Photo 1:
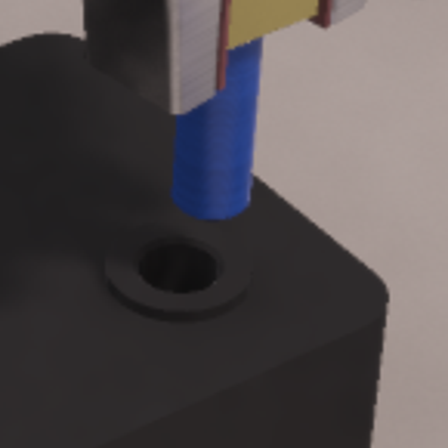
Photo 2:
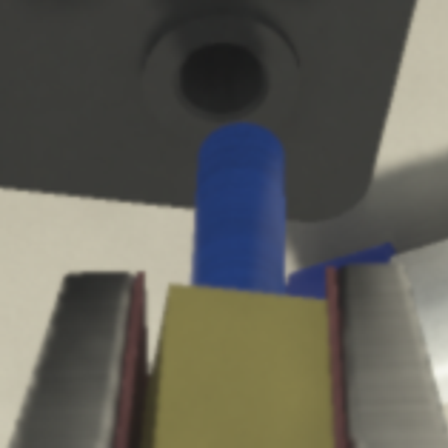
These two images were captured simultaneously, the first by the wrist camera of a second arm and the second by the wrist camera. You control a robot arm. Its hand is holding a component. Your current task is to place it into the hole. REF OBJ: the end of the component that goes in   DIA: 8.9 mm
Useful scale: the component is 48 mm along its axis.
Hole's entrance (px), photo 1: (178, 264)
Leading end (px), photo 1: (210, 199)
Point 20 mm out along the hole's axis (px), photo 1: (186, 124)
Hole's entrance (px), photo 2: (221, 82)
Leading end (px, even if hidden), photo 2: (241, 154)
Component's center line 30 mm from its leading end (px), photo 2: (235, 381)
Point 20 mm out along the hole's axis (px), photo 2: (217, 203)
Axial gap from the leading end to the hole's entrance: 10 mm
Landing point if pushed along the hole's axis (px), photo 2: (242, 99)
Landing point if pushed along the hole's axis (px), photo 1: (206, 265)
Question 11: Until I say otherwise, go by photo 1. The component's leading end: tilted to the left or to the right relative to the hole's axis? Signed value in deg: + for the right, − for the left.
0
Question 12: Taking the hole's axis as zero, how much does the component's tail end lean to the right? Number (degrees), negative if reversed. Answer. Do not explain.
0
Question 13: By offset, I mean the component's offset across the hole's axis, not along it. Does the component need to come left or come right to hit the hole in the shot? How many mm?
Left, 3 mm
